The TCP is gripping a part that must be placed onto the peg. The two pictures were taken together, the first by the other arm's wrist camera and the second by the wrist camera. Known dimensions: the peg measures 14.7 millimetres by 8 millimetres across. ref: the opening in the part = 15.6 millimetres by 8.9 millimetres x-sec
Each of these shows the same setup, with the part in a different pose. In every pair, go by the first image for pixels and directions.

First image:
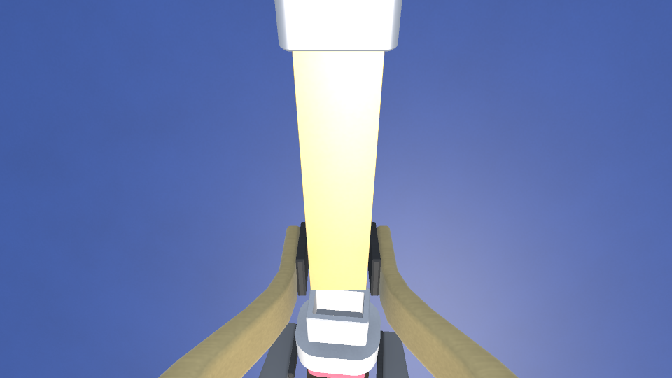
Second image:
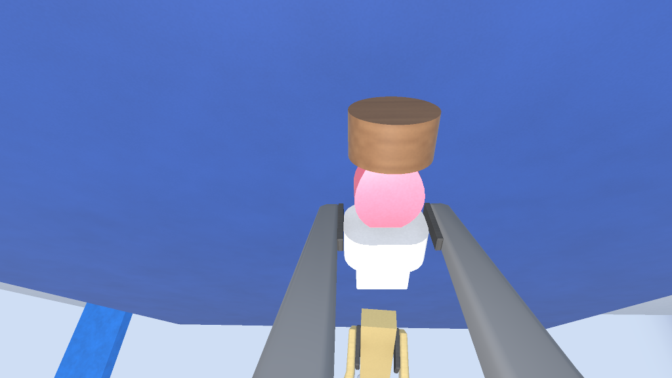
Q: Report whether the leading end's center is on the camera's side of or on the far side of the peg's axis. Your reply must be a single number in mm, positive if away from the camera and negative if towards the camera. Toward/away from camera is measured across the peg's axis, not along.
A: 5.2
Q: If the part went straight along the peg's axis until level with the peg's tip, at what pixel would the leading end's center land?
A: [339, 261]

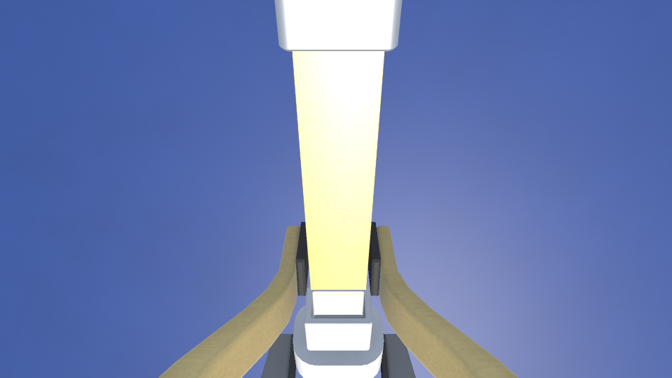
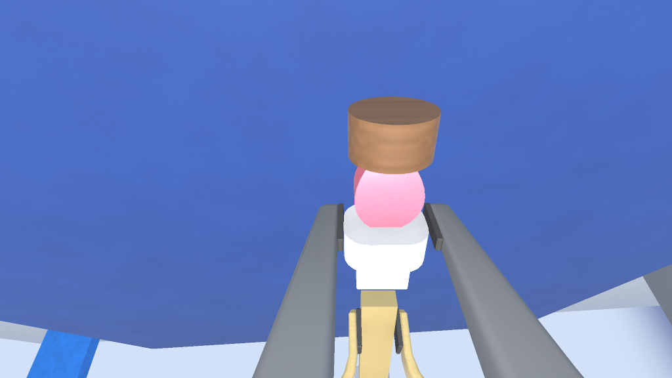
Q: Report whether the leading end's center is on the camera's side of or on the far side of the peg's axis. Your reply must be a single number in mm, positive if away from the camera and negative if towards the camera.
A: 0.0
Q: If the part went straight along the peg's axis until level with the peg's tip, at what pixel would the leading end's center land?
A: [338, 277]

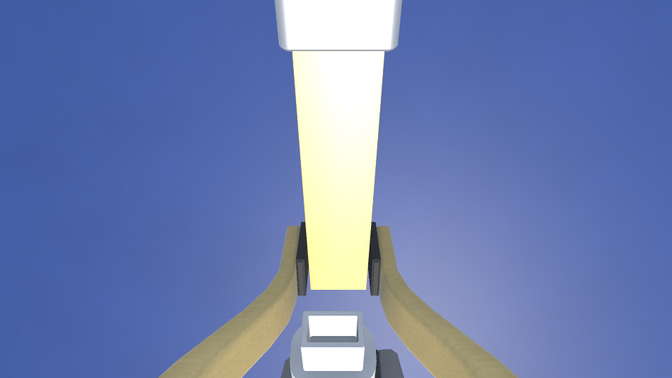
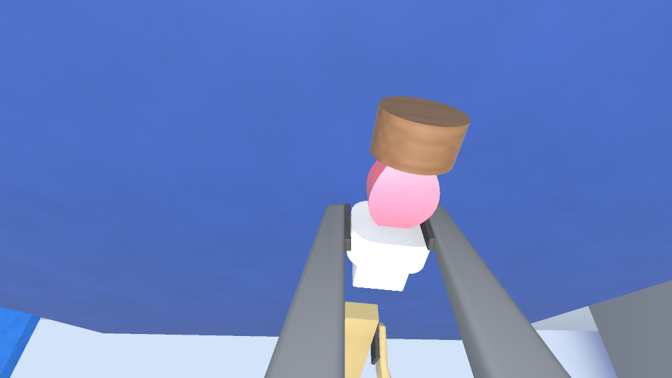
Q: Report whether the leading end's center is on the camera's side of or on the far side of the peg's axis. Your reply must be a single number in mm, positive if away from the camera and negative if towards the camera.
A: -1.4
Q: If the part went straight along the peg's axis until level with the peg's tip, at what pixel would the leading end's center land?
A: [332, 281]

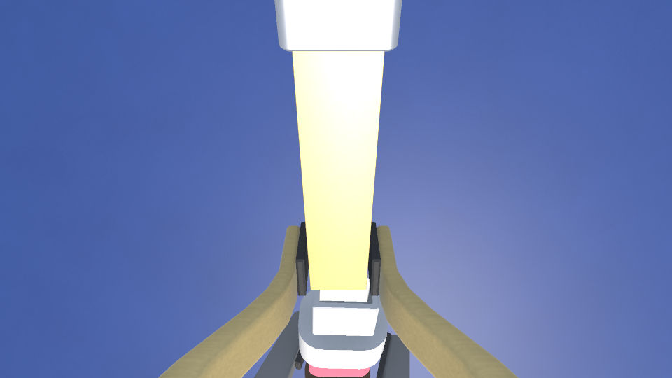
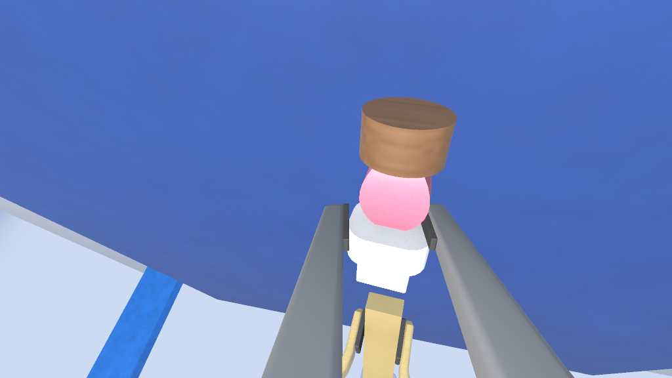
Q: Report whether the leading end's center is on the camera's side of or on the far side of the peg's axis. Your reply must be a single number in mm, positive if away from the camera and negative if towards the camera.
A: 4.3
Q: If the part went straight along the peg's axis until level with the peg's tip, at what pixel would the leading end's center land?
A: [346, 264]
